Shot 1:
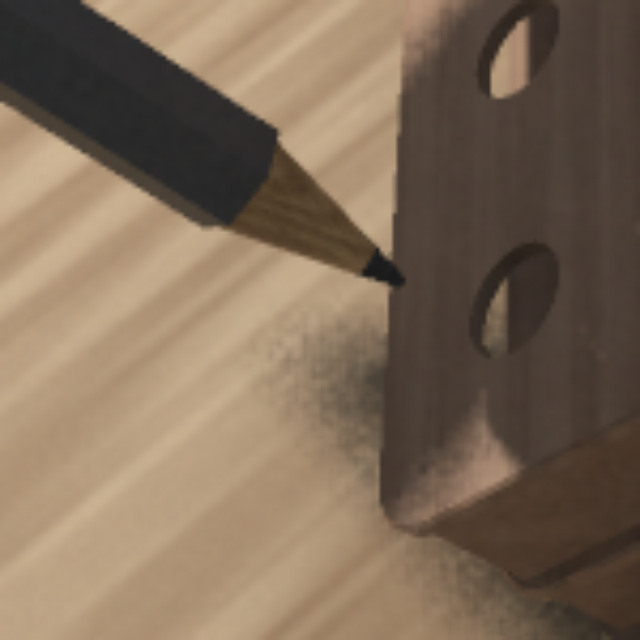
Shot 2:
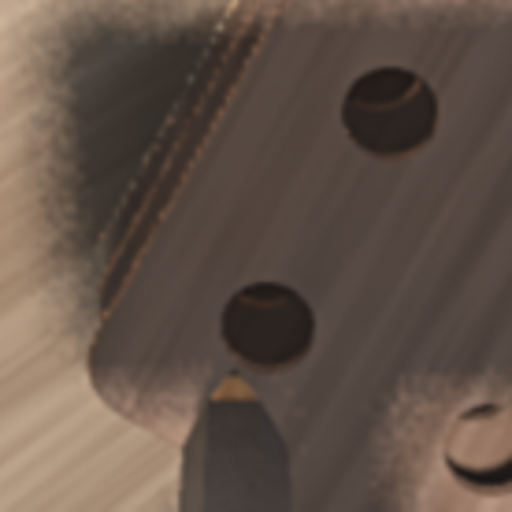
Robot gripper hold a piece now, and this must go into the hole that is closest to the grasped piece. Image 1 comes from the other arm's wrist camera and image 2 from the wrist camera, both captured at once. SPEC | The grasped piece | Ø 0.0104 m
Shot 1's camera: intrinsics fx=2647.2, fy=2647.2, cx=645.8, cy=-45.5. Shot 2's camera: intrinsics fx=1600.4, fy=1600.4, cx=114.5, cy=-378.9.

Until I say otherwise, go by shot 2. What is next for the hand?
Swing the piece's tail end 8.1° farther from the camera, pivoting on its leading end. Move the piece 3.9 mm right. Then slide it straight in.
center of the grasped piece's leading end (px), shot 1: (401, 283)
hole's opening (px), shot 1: (514, 299)
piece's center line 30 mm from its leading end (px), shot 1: (119, 101)
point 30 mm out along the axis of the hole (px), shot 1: (255, 145)
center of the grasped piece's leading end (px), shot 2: (234, 374)
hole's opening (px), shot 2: (267, 328)
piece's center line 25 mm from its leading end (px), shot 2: (234, 481)
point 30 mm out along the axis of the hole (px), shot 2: (275, 487)
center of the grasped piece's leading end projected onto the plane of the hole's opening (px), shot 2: (234, 326)
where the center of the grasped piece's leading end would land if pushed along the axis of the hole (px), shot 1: (486, 331)
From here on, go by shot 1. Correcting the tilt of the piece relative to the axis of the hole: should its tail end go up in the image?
no
